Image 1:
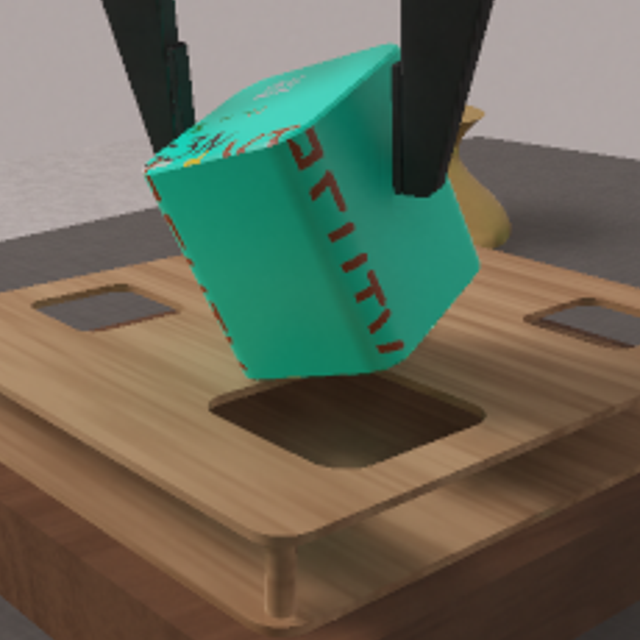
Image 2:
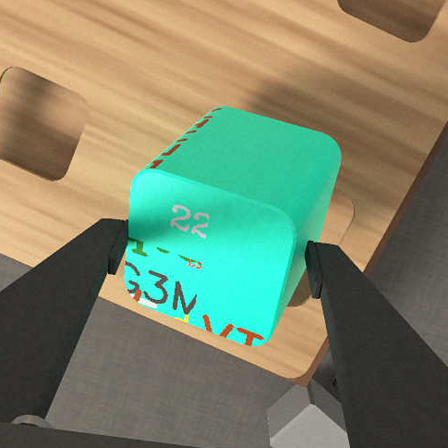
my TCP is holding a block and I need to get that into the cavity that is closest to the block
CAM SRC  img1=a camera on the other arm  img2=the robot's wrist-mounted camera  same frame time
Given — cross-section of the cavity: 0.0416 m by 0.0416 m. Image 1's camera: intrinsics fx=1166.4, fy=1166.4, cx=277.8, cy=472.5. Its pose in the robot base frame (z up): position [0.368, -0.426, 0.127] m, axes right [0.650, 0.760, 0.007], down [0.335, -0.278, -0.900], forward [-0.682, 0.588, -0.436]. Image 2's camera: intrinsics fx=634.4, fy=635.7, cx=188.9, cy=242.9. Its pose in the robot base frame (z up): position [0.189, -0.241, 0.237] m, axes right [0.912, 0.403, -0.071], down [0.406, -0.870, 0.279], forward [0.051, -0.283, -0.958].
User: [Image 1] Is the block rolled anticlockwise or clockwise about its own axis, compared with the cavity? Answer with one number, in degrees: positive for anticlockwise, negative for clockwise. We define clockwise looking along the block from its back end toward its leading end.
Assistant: 13

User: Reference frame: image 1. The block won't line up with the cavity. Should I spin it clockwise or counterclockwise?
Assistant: Spin it 13° clockwise.

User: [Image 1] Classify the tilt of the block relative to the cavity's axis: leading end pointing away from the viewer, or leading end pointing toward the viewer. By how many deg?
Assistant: Away, 7°

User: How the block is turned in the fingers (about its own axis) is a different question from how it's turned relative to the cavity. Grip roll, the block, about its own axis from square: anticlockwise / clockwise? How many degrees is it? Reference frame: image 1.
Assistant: Clockwise, 3°

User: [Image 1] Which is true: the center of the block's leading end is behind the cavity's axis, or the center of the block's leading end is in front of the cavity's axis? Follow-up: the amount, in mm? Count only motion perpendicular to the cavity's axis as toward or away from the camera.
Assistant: Behind, 18 mm

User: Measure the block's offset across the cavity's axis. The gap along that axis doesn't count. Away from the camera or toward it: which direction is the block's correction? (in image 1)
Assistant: Toward the camera.

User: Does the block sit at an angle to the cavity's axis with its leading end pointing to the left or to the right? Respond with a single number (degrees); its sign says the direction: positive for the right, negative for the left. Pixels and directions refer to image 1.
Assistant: 24

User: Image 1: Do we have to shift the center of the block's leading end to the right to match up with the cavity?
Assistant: No
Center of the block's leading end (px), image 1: (362, 320)
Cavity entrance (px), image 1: (345, 409)
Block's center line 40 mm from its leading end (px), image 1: (280, 135)
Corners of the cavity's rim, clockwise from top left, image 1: (191, 403), (349, 355), (503, 415), (341, 477)
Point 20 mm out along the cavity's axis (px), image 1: (349, 307)
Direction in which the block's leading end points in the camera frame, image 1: [0.41, 0.79, 0.47]
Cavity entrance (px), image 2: (272, 232)
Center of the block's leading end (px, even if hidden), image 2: (262, 183)
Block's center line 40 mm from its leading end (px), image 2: (210, 251)
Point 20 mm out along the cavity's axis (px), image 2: (276, 251)
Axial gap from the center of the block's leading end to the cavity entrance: 11 mm
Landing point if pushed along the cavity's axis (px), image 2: (260, 176)
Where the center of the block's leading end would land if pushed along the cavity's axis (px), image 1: (359, 374)

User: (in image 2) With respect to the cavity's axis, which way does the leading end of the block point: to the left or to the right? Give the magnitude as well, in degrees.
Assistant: Right, 20°

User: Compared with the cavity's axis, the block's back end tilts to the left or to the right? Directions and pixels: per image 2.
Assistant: Left

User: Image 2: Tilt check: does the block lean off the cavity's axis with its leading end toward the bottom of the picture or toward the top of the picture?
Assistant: Up
